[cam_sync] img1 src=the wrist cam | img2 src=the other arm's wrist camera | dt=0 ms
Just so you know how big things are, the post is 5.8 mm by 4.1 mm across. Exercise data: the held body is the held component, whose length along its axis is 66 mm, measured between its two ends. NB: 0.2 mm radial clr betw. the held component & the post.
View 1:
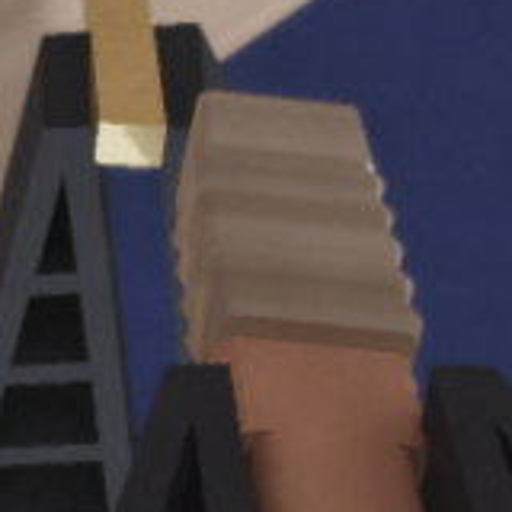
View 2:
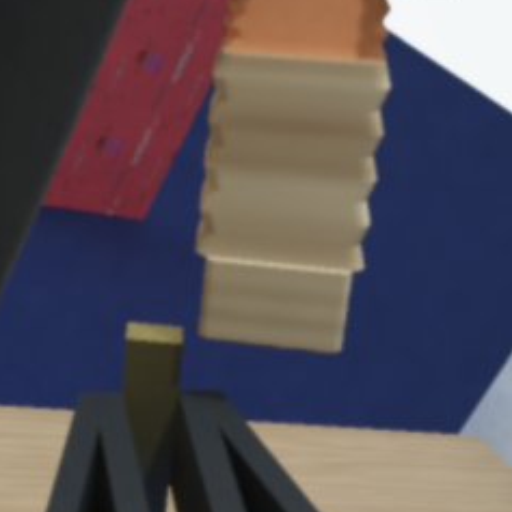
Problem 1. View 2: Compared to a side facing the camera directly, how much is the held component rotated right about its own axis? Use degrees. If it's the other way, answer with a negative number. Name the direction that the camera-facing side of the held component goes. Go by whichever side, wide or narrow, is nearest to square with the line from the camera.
3
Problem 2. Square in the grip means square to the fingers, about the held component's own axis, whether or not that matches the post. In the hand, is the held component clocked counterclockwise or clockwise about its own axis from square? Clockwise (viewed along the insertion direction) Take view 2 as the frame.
Clockwise
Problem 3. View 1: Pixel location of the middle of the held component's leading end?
[264, 154]
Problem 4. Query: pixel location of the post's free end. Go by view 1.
[130, 144]
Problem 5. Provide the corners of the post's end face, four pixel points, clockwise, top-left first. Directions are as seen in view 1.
[99, 123], [166, 127], [160, 165], [95, 162]
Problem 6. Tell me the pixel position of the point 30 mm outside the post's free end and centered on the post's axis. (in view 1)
[153, 364]
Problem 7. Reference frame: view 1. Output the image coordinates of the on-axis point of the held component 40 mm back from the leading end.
[329, 470]
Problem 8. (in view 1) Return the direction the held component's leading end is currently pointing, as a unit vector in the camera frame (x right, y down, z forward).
[0.04, -0.56, 0.83]
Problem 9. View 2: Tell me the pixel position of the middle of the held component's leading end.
[268, 322]
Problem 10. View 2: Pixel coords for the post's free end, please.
[154, 332]
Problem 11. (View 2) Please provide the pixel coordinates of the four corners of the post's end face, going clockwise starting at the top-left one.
[127, 322], [182, 327], [183, 343], [126, 338]
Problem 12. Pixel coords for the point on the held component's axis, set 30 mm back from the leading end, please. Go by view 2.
[303, 40]
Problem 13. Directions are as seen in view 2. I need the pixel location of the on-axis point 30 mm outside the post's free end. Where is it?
[179, 54]
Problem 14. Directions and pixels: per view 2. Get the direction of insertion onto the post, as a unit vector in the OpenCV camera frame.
[-0.02, 0.93, 0.36]
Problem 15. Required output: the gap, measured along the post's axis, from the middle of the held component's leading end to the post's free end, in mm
2 mm
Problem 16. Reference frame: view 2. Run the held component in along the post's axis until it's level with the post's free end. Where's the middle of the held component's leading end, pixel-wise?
[266, 338]
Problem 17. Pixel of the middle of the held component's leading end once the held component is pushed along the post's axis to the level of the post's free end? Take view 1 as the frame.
[262, 142]
